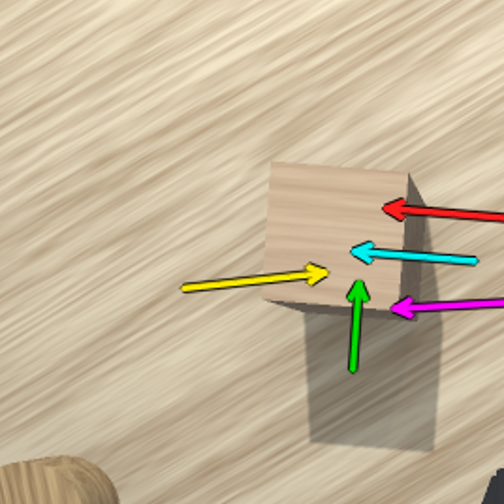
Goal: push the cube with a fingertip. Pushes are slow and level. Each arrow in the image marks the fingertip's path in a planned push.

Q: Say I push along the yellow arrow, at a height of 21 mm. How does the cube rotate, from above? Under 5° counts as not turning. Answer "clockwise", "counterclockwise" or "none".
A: counterclockwise
